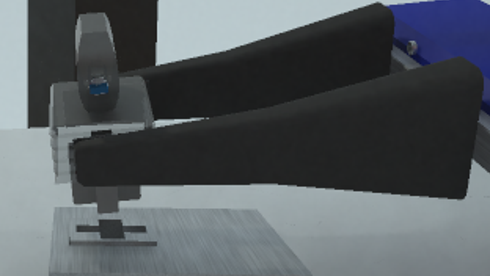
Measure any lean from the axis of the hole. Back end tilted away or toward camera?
toward

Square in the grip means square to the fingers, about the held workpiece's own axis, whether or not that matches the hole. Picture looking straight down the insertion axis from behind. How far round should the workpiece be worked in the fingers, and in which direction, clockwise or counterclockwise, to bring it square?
4° counterclockwise

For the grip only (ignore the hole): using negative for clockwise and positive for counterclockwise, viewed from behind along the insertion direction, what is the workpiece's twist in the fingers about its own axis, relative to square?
-4°

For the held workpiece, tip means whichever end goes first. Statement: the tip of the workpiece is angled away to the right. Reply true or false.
true

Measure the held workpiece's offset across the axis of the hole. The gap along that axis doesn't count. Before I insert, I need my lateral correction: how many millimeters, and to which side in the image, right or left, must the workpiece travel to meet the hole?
1.8 mm, right
